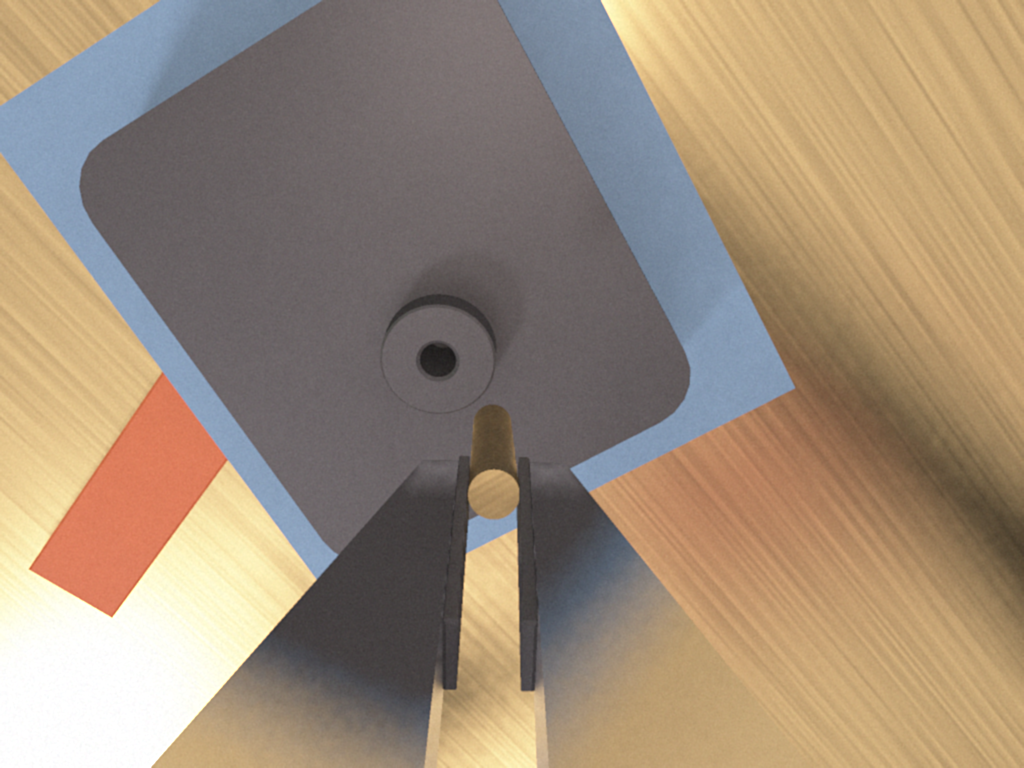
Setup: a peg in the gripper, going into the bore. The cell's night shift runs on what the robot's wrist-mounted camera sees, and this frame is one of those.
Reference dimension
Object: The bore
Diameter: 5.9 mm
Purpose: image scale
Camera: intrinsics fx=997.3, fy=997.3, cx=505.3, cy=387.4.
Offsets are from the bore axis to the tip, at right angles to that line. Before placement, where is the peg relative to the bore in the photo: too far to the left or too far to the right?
It's too far to the right.
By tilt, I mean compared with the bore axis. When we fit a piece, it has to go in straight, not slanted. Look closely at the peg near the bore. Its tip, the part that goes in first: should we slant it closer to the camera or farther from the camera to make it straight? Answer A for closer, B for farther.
A
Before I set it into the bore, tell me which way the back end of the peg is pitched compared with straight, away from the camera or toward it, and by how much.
Toward the camera by 12°
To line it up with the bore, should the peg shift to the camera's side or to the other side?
the camera's side
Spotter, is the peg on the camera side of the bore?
No
